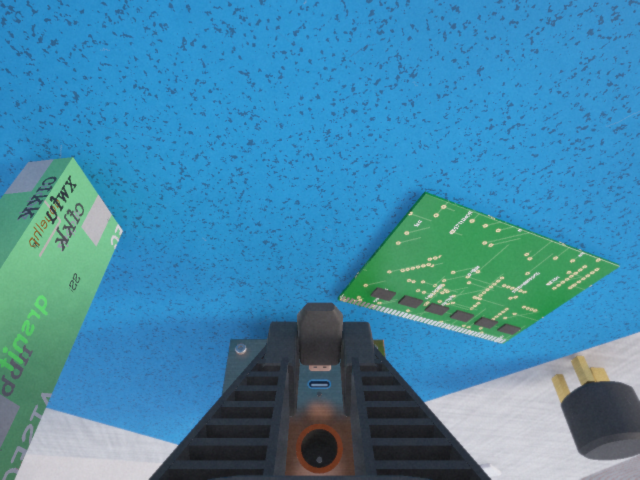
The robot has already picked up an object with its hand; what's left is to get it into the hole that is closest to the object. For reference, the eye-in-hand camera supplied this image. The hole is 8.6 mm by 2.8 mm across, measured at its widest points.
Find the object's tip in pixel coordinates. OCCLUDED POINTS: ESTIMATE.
[320, 368]
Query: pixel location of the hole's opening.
[319, 384]
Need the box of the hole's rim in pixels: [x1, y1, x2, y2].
[309, 380, 329, 387]
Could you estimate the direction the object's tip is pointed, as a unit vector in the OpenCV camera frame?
[0.00, 0.68, 0.73]
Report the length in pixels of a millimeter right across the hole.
2.4
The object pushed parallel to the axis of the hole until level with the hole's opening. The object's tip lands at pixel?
[319, 388]
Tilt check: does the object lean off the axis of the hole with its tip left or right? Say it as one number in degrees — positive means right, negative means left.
0
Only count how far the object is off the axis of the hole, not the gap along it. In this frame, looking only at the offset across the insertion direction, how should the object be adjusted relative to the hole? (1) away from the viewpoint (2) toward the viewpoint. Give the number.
1
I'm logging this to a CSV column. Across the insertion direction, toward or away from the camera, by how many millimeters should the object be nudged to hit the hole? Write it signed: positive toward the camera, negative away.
-2
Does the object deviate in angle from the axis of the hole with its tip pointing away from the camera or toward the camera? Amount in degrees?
0 degrees
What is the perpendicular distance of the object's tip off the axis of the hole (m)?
0.002 m
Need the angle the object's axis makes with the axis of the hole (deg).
0 degrees
